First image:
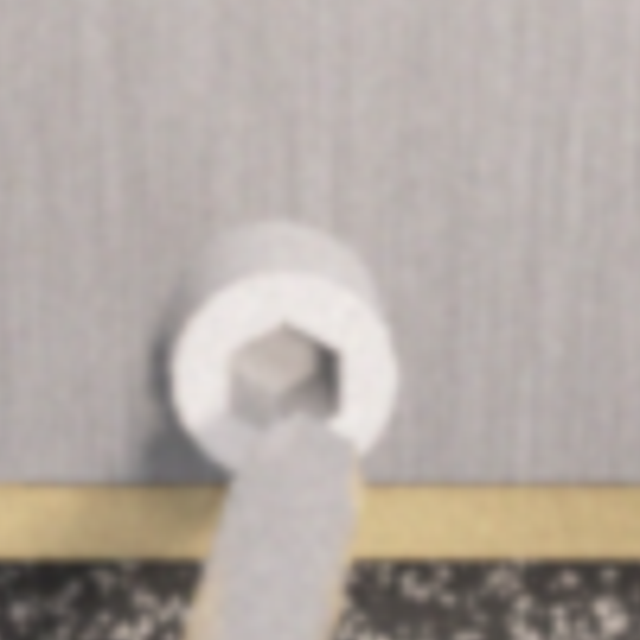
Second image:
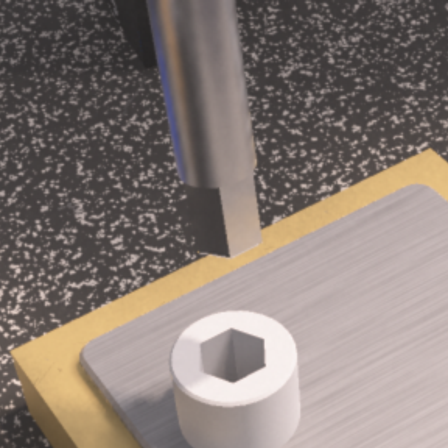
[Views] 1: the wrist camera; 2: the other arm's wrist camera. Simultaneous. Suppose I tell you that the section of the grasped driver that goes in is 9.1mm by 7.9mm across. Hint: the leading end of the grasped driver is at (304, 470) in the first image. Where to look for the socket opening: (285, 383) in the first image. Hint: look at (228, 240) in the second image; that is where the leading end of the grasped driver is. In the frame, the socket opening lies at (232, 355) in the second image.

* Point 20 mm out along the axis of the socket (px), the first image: (301, 487)
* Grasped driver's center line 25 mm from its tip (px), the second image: (197, 42)
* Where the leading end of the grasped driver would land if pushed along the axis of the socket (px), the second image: (241, 352)
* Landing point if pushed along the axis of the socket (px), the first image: (288, 368)
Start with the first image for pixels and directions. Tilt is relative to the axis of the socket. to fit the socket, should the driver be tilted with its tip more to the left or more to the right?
left
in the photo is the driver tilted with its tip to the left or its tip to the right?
right
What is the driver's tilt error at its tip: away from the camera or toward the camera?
The tip is off by 3° away from the camera.
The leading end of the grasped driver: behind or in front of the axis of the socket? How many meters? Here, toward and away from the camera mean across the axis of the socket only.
In front, 0.0011 m
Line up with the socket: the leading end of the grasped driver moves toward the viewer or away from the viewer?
Away
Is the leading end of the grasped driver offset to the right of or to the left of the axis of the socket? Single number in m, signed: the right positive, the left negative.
0.0004
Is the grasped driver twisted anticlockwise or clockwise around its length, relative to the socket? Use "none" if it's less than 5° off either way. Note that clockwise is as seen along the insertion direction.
none
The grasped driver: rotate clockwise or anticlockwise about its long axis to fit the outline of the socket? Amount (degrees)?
Clockwise, 4°
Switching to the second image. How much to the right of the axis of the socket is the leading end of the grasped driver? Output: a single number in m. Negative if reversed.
0.0012
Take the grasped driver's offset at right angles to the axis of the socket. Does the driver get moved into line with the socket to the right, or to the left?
left
